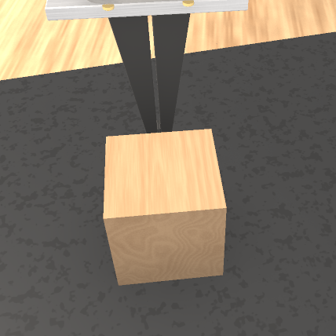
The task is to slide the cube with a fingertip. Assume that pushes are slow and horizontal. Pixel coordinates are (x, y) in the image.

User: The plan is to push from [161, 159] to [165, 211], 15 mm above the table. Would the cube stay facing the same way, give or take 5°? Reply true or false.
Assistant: true
